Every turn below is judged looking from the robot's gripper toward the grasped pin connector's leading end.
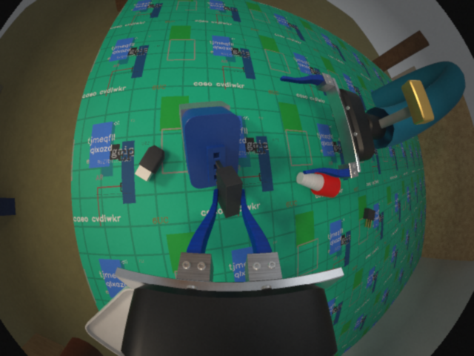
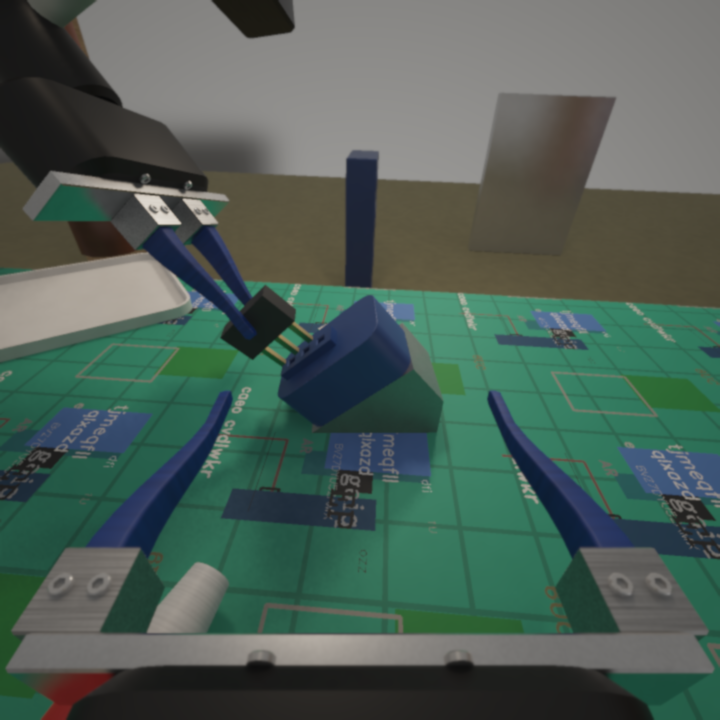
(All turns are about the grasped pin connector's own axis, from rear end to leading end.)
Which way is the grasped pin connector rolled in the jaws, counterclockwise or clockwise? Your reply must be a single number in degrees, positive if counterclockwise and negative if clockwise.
-1
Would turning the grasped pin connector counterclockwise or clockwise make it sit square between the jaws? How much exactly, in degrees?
1° counterclockwise
